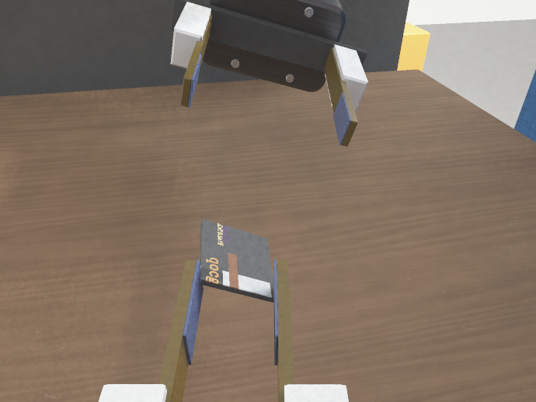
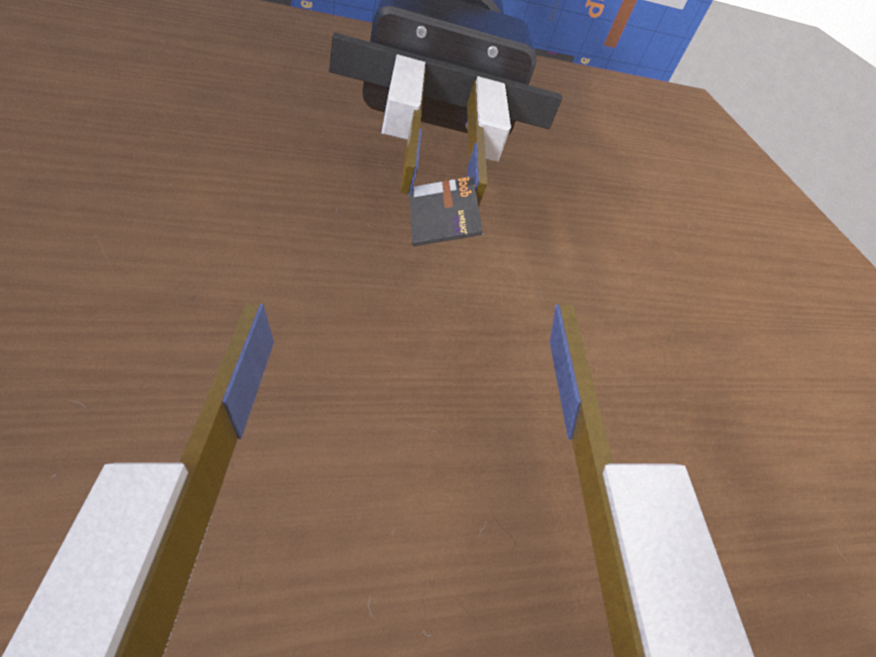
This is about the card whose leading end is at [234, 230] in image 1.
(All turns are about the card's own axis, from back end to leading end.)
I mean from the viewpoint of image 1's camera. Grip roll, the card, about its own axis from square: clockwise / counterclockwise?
clockwise
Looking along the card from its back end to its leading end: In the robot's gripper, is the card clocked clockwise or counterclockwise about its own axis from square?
clockwise
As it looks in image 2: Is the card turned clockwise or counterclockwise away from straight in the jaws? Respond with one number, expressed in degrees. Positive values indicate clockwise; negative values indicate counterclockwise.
-23.3
